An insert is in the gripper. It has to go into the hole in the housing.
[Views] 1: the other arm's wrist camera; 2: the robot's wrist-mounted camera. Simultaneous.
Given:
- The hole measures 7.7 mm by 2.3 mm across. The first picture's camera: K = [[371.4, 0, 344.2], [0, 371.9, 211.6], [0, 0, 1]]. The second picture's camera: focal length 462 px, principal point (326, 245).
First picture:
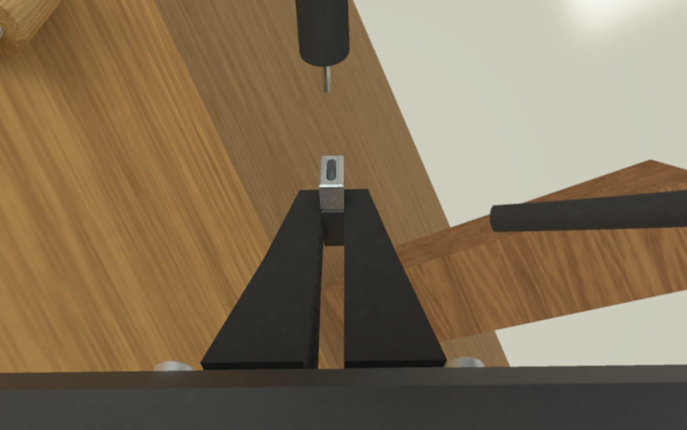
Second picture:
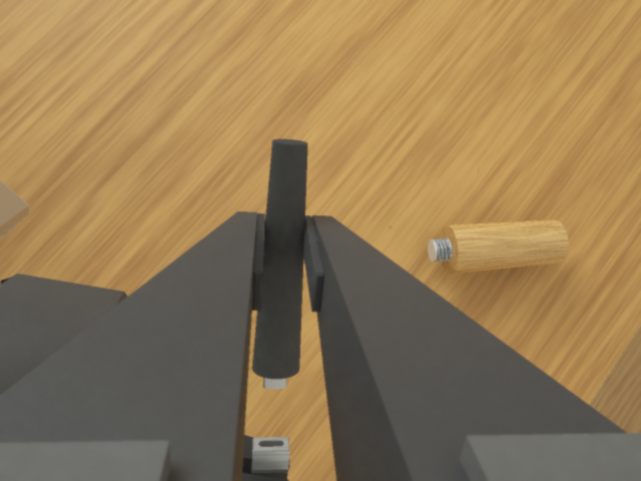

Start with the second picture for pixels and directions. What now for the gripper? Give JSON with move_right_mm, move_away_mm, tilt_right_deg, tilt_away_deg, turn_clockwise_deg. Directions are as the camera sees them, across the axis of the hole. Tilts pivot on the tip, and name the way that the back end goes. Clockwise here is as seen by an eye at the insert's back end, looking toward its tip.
{"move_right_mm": 0.0, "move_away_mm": 0.0, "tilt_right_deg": 0, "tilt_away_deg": 0, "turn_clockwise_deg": 0}
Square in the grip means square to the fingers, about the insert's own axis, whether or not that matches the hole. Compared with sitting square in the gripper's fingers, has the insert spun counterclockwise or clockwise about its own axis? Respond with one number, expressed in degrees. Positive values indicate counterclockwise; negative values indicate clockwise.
0
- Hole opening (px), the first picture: (331, 169)
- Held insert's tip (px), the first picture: (326, 84)
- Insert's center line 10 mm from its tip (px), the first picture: (323, 30)
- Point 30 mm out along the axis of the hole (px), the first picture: (324, 41)
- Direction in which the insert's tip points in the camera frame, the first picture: [0.02, 0.67, 0.74]
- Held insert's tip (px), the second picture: (274, 387)
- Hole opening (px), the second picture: (271, 443)
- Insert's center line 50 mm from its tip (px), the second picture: (285, 223)
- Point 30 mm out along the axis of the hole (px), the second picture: (276, 364)
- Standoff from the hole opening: 22 mm
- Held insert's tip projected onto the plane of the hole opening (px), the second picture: (271, 443)
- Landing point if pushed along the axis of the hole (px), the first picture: (331, 169)
